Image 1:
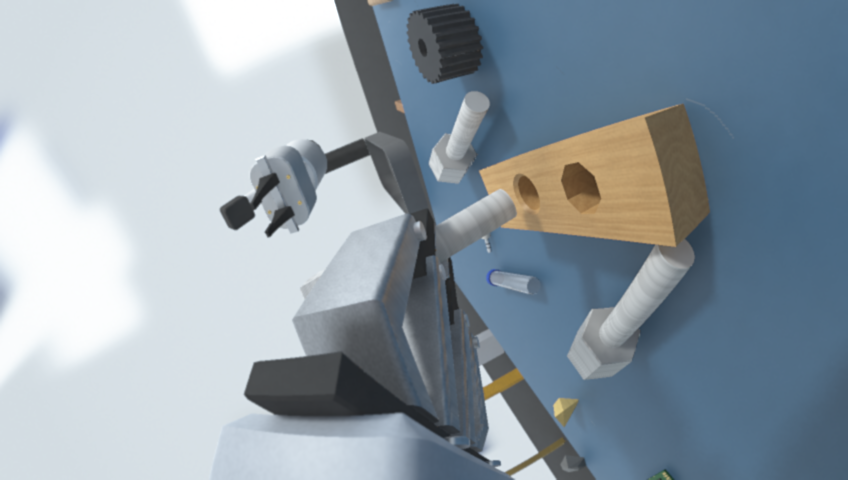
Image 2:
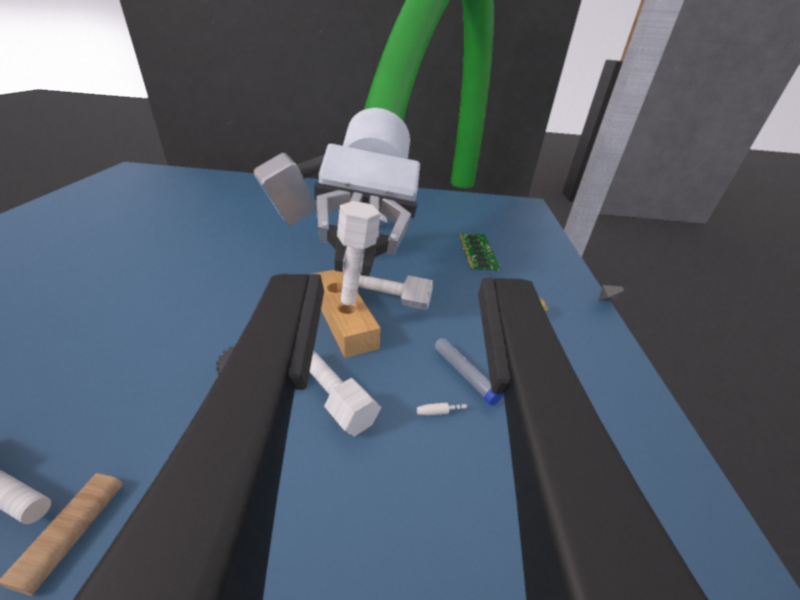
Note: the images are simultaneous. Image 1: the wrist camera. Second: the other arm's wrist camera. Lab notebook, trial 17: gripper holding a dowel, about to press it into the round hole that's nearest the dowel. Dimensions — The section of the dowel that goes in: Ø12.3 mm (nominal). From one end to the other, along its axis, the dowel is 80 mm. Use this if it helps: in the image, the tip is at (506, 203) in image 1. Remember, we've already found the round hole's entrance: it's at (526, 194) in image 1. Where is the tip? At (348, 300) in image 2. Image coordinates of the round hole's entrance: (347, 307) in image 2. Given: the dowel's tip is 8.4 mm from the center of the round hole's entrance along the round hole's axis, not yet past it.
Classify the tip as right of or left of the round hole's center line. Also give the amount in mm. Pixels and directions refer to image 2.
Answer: 0.9 mm right
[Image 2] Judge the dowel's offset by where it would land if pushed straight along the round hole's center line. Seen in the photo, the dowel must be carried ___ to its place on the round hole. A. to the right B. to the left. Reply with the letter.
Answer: B
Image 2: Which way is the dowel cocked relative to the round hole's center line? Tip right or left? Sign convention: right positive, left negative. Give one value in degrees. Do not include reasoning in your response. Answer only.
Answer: -7
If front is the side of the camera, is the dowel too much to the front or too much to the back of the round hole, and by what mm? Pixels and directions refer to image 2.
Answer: Too much to the front, 1.4 mm.
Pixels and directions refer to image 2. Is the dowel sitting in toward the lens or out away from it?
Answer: in
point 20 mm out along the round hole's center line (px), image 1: (482, 214)
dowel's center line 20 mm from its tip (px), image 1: (463, 229)
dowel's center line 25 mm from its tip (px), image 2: (351, 275)
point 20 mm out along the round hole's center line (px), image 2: (347, 287)
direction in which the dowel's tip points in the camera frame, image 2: [-0.18, 0.79, 0.58]
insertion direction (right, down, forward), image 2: [-0.06, 0.80, 0.59]
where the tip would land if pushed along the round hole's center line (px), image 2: (348, 308)
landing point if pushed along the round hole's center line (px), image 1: (524, 195)
